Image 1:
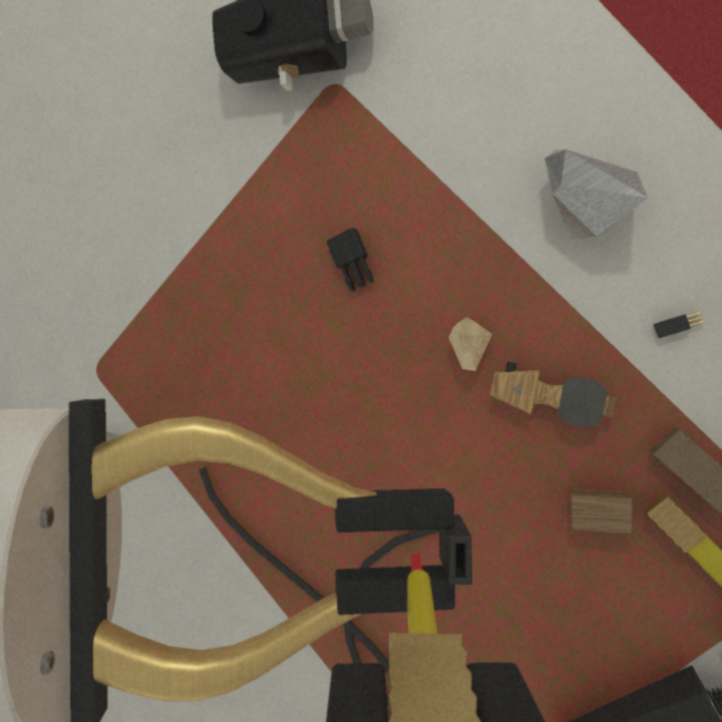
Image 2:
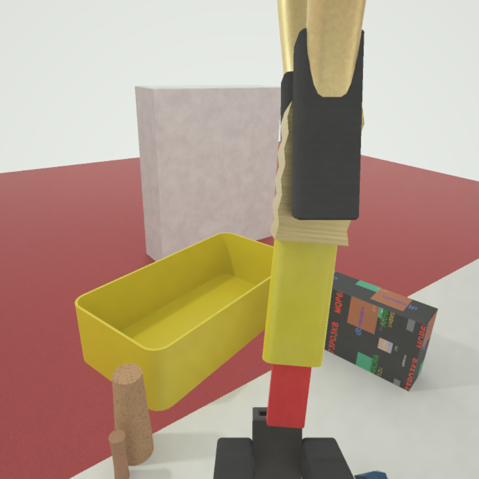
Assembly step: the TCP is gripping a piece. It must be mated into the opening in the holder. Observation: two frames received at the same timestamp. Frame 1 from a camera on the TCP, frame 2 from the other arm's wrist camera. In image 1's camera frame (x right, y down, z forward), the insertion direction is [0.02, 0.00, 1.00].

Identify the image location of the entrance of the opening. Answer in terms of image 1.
(460, 561)

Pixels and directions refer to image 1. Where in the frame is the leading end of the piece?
(416, 569)

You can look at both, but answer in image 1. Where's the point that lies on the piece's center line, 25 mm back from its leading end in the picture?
(420, 618)

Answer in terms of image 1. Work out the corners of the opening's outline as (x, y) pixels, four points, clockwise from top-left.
(455, 543), (465, 543), (465, 578), (456, 578)

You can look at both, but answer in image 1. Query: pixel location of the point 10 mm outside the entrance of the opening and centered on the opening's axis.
(466, 574)

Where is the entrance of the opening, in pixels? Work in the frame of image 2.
(276, 412)

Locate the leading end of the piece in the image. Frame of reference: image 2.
(284, 424)

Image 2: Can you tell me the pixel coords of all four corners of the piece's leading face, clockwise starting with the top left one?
(266, 420), (301, 423), (303, 428), (267, 425)

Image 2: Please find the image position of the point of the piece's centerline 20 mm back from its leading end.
(294, 344)

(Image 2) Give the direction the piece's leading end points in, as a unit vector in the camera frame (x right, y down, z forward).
[-0.09, 0.99, 0.15]

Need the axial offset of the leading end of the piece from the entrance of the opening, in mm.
4

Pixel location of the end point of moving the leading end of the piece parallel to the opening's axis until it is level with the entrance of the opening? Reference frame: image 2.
(284, 440)

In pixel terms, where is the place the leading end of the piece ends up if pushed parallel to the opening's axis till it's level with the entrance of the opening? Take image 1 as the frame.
(414, 564)

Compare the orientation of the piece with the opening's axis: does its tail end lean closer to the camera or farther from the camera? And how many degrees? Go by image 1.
4 degrees farther

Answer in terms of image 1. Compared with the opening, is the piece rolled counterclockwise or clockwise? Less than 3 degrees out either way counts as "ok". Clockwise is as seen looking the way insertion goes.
ok

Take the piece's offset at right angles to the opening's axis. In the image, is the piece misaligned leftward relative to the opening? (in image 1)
Yes

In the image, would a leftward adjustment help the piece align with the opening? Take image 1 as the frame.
No

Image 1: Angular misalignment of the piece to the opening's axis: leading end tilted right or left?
right

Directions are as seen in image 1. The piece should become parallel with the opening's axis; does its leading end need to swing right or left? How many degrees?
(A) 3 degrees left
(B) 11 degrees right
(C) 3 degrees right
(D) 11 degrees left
A

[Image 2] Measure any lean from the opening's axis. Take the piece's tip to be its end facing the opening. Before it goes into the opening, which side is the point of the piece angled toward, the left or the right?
It's angled toward the left.

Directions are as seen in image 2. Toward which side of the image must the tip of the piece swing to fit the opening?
Right

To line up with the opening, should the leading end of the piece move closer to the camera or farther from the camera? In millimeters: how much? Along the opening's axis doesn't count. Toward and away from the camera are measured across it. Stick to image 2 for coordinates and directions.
12 mm farther

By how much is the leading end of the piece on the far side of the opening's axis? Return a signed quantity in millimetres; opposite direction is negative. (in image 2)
-12

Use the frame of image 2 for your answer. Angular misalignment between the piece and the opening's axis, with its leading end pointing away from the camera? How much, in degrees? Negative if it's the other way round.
+1

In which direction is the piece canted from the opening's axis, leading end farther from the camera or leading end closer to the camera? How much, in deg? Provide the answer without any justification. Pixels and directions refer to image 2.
1 degree farther
